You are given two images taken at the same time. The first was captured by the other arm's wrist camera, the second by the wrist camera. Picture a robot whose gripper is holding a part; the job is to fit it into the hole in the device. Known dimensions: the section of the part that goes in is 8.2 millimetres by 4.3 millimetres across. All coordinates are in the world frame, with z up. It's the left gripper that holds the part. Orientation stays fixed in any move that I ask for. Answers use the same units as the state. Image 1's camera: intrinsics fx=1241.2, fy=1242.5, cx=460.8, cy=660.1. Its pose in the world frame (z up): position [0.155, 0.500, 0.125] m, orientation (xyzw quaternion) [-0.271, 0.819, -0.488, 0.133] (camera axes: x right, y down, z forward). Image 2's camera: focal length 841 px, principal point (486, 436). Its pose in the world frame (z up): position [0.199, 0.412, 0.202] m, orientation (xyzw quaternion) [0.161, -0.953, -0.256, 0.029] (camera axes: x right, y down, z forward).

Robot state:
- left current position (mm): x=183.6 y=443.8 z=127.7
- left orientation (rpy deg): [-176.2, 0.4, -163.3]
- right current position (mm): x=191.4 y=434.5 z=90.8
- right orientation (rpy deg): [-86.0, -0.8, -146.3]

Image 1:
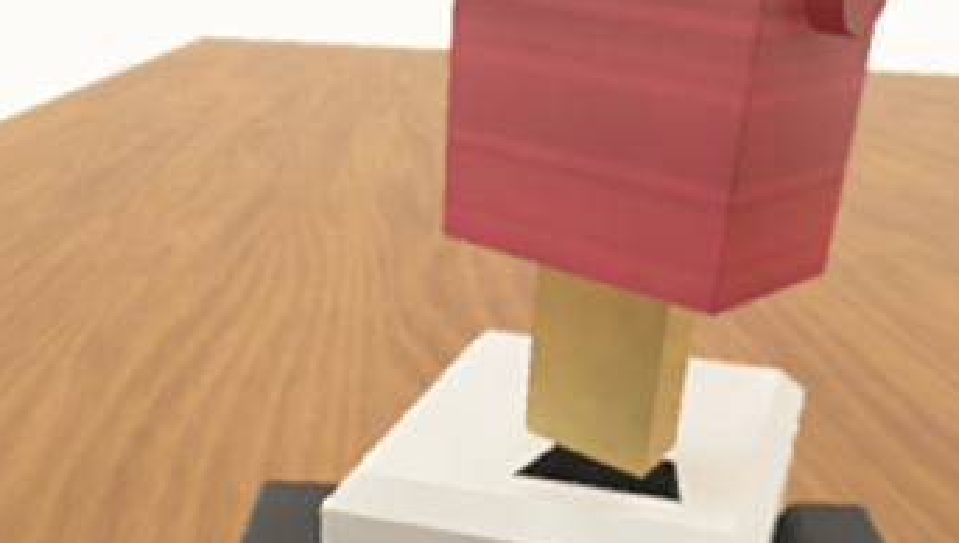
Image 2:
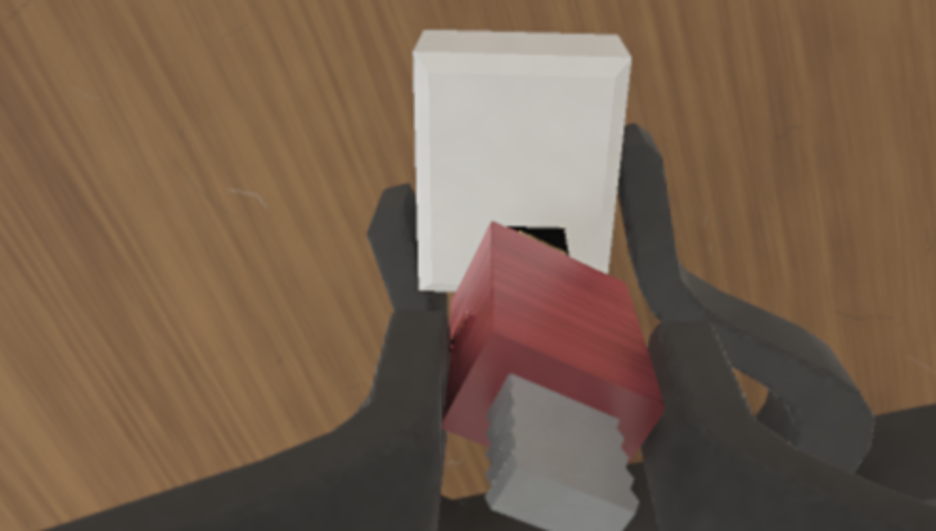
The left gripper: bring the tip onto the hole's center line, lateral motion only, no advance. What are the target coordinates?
x=183.7 y=443.4 z=127.7
